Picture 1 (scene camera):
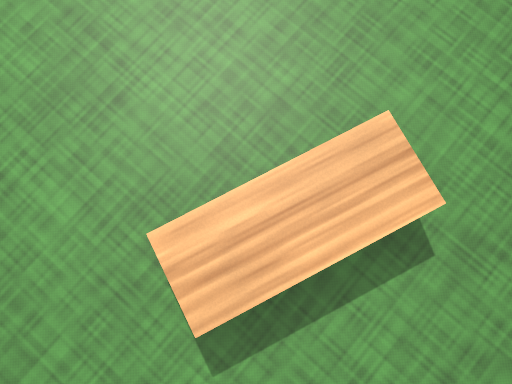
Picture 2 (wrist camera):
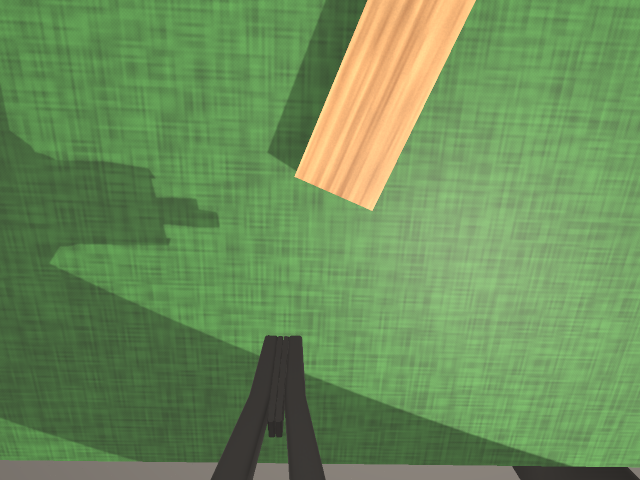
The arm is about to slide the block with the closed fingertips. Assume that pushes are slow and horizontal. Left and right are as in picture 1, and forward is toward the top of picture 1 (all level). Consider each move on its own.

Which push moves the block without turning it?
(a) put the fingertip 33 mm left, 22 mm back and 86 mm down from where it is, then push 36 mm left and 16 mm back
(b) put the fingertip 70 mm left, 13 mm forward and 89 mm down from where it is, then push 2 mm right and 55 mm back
(a)

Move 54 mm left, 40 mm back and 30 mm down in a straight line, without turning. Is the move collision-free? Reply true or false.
true

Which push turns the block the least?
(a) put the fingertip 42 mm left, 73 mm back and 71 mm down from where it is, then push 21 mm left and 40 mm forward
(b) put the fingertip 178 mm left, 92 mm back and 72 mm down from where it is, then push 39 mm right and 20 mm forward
(b)
